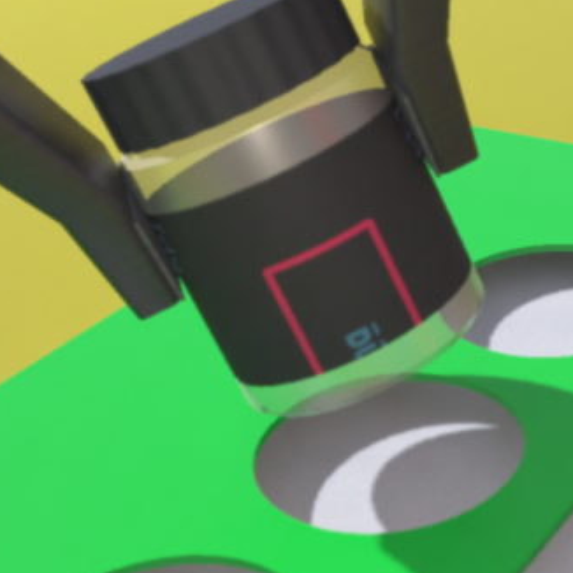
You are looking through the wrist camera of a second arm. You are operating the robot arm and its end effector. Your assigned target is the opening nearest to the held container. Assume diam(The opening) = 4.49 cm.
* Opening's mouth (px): (389, 446)
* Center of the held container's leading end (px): (370, 350)
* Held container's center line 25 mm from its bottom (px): (304, 218)
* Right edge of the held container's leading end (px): (476, 301)
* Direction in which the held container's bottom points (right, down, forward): [0.38, 0.86, 0.34]
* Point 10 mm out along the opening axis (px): (383, 395)
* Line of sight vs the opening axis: 55 degrees
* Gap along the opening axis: 13.5 mm
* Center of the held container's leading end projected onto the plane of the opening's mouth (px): (379, 417)
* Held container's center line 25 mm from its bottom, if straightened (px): (354, 214)
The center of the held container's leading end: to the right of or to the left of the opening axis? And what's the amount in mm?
1.2 mm left
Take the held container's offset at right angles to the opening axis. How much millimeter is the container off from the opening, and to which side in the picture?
1.2 mm to the left
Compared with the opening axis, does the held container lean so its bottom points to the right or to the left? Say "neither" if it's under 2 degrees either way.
Right
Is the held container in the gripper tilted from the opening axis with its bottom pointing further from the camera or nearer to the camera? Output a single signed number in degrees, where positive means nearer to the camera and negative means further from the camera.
10
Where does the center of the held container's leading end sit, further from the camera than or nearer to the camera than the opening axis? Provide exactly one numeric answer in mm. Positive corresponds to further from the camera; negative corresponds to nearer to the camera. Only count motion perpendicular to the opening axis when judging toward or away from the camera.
8.8
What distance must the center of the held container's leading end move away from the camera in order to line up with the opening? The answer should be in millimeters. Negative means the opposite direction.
-8.8
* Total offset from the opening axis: 8.9 mm
